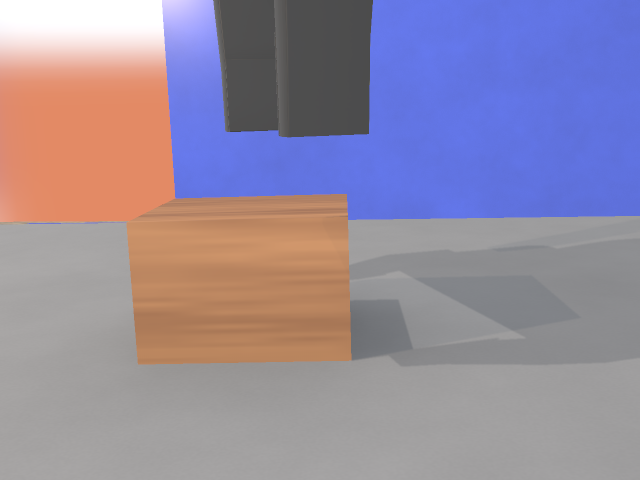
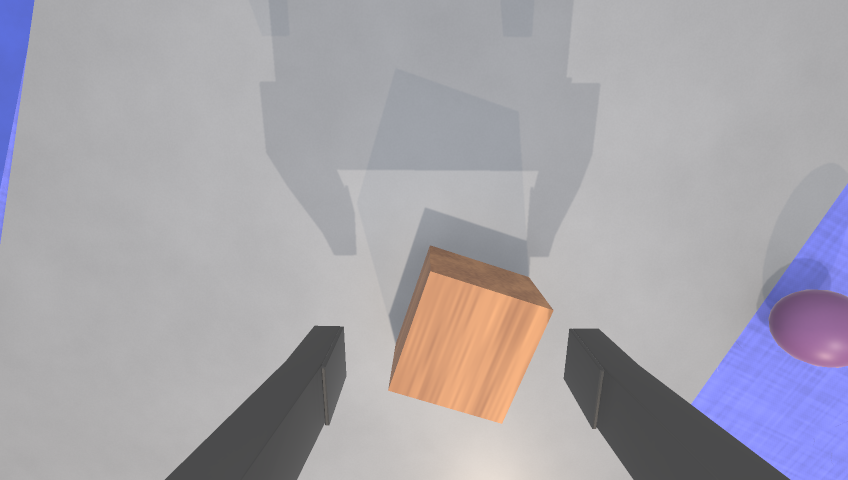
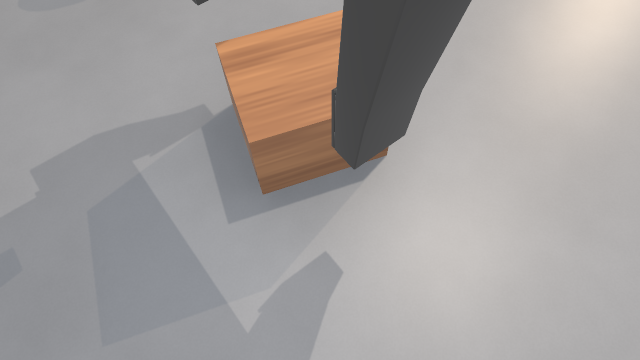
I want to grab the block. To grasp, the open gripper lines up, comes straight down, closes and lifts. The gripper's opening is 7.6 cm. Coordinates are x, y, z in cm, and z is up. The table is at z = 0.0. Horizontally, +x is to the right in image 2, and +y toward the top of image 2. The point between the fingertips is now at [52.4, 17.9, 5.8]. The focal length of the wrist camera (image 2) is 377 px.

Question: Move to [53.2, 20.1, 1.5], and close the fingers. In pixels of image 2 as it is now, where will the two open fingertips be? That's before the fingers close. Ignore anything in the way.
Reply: [380, 254] and [554, 255]

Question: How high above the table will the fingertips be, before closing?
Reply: 1.5 cm

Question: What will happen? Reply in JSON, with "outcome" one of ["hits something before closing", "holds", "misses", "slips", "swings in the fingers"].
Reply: {"outcome": "slips"}
